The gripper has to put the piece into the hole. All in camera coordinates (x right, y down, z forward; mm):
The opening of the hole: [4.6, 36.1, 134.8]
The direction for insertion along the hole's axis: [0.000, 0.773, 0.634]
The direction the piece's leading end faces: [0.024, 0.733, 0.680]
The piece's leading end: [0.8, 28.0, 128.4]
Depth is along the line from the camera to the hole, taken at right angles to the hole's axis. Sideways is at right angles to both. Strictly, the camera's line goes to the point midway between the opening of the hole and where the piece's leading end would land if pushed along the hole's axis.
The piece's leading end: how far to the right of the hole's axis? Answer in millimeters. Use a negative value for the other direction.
-3.7

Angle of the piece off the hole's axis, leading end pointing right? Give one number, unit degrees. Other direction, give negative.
+1

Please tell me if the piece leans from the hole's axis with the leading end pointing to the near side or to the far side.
Far side
